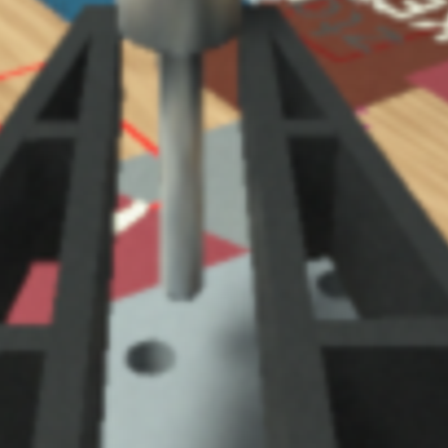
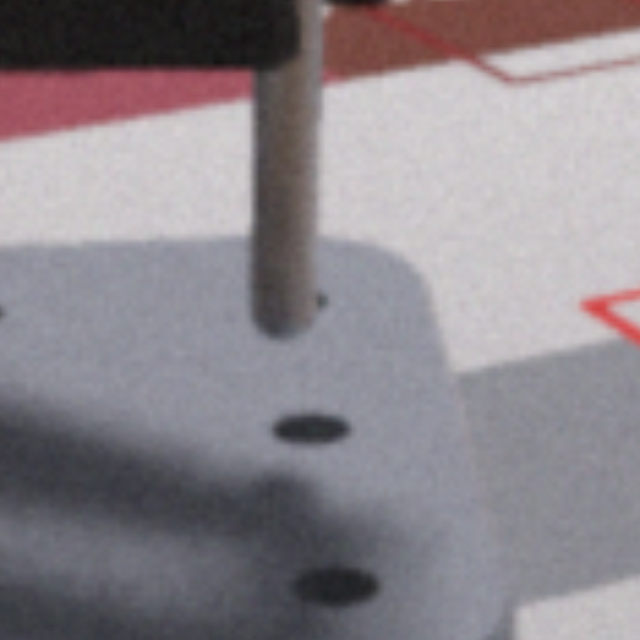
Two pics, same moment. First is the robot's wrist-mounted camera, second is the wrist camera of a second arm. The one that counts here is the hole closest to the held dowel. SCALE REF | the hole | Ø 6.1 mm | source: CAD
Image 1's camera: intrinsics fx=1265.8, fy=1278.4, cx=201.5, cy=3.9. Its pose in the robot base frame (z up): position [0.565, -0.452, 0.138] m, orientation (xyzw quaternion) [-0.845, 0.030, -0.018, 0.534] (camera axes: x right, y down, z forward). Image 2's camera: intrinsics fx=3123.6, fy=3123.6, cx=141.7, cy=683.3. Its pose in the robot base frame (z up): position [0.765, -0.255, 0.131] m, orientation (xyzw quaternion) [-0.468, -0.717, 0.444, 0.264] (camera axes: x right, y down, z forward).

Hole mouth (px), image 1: [150, 357]
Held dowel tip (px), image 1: [183, 298]
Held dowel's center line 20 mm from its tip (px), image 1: [181, 139]
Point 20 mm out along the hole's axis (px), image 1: [147, 211]
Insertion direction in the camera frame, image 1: [0.00, 0.90, 0.43]
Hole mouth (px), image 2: [310, 429]
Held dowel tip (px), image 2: [282, 337]
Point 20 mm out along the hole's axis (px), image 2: [307, 171]
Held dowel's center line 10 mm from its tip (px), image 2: [284, 206]
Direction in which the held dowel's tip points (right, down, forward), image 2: [0.01, 0.88, 0.48]
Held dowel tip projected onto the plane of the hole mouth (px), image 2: [284, 447]
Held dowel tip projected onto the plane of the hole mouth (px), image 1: [183, 359]

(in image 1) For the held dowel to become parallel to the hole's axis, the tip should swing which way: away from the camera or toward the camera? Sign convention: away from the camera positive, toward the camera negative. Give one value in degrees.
2

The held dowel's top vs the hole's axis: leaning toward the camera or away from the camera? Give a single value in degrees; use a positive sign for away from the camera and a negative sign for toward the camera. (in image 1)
2
